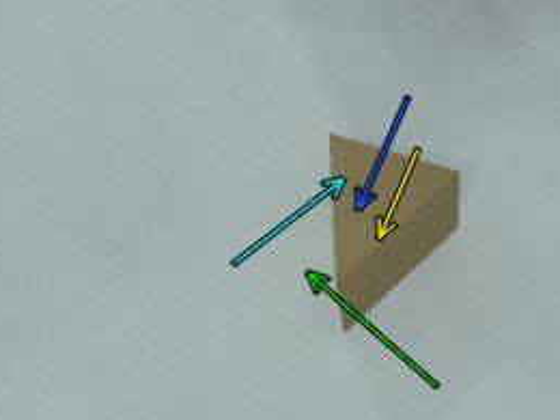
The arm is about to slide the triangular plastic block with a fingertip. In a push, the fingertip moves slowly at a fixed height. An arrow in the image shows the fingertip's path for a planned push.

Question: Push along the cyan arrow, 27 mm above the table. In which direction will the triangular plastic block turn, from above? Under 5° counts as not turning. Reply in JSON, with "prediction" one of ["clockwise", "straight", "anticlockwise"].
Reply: {"prediction": "clockwise"}
